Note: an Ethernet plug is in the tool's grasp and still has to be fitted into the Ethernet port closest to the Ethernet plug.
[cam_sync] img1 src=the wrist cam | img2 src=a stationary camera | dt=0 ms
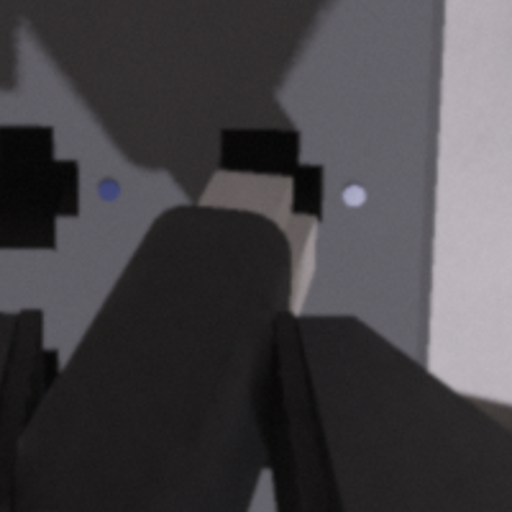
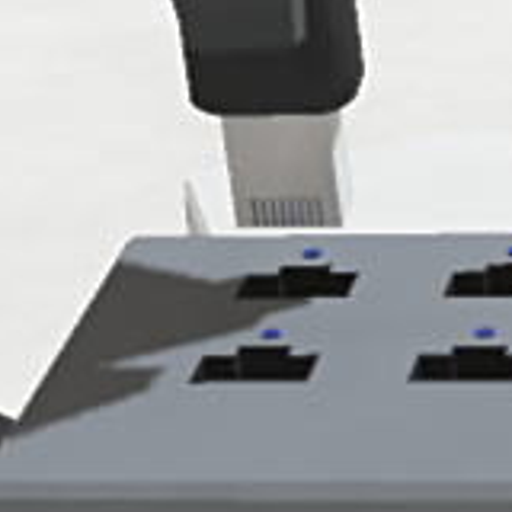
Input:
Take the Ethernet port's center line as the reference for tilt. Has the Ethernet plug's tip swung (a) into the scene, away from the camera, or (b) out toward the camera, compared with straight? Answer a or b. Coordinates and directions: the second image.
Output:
a
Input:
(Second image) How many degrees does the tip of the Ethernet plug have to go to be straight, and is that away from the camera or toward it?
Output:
10°, toward the camera
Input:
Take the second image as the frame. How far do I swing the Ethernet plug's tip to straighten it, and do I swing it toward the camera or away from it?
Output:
10°, toward the camera
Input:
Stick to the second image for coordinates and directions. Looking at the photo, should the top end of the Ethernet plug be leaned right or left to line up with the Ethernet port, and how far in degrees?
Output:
Right, 2°
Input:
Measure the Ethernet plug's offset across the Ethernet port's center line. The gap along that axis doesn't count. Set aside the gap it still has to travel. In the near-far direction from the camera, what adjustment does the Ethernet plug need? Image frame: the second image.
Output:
Move it farther from the camera.
